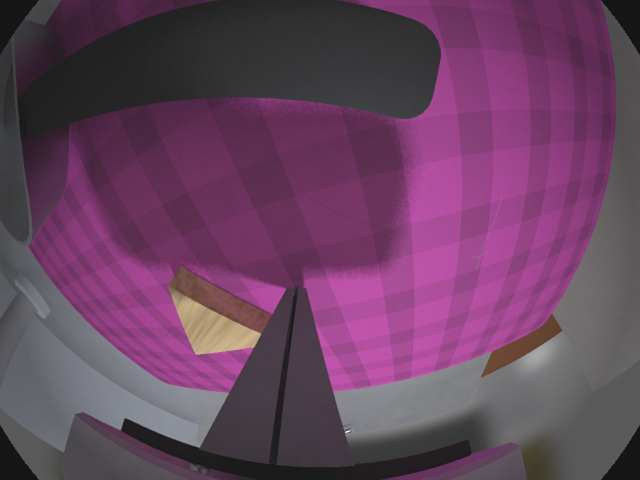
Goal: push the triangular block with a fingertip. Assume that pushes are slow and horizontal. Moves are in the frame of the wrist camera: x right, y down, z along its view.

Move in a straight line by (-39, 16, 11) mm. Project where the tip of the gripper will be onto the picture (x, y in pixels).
(229, 313)

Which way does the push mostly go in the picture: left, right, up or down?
left

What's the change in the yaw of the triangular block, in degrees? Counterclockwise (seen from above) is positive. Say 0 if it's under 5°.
0
